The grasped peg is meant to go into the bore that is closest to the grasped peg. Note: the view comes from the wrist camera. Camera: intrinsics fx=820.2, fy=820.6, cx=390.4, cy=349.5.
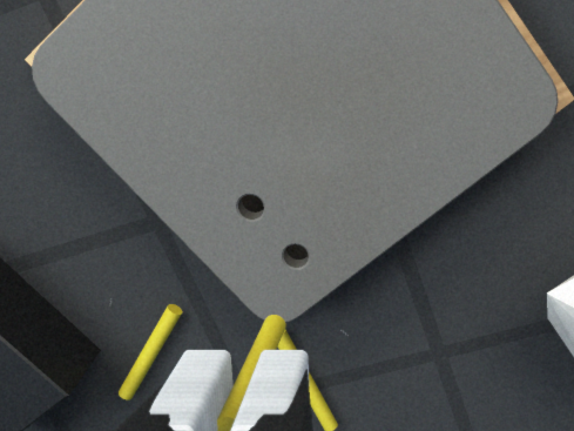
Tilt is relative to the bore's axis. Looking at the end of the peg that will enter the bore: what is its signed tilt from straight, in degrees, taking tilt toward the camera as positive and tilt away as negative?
5°
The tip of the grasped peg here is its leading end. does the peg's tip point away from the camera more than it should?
no
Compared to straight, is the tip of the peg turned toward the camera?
Yes
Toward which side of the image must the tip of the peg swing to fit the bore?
Left
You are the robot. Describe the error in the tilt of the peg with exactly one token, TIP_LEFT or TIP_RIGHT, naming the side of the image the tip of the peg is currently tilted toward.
TIP_RIGHT
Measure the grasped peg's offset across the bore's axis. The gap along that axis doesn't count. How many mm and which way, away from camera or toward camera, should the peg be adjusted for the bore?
1.2 mm away from the camera.
